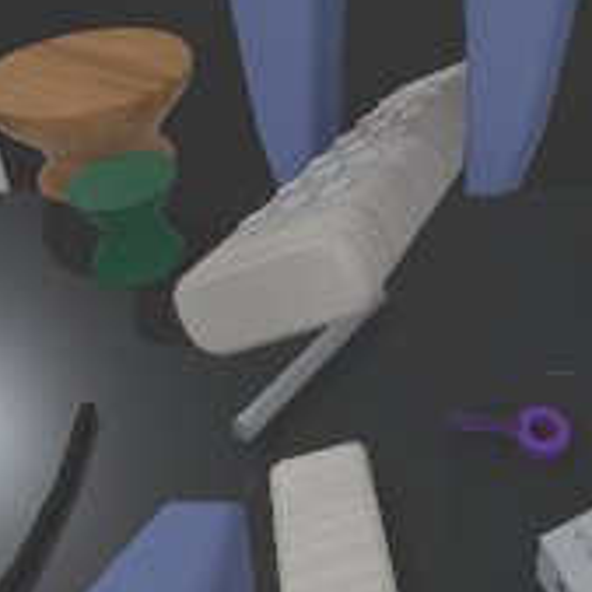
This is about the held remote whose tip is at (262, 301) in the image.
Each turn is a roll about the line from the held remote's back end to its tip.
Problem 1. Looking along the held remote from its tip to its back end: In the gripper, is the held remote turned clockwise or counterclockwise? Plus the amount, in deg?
counterclockwise, 19.8°
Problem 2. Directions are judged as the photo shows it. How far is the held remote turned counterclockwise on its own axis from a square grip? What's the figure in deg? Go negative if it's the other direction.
19.8
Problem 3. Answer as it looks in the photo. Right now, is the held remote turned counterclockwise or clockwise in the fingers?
counterclockwise
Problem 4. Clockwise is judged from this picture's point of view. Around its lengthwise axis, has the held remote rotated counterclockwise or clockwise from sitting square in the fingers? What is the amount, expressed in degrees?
counterclockwise, 19.8°
